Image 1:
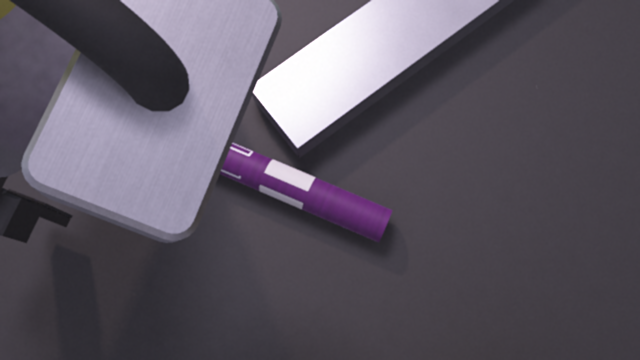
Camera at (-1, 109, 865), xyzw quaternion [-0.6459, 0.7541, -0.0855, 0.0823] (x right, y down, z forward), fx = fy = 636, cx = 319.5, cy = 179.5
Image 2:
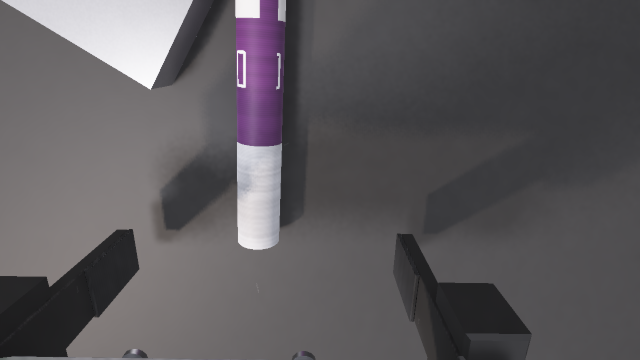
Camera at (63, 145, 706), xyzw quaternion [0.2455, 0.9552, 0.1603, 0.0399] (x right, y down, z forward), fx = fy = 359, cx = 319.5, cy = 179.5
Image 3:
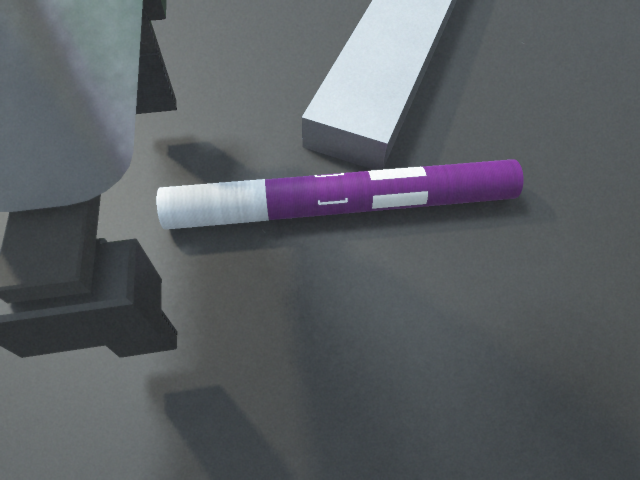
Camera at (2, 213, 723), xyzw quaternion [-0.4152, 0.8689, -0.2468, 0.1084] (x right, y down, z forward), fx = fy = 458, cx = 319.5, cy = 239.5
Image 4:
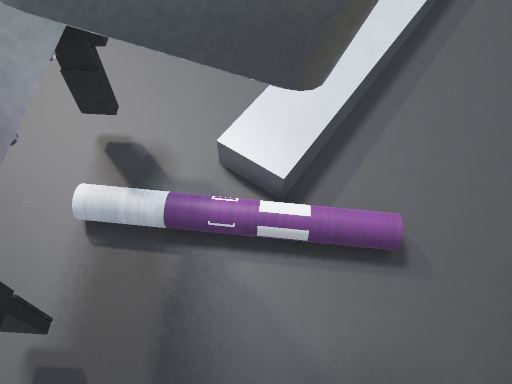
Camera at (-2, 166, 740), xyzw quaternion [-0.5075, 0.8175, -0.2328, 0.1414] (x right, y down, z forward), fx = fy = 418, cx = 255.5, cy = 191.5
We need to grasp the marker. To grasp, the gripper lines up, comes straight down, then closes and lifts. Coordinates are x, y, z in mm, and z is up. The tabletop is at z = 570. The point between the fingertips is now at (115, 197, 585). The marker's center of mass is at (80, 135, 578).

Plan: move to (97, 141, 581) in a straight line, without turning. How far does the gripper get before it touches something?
All the way
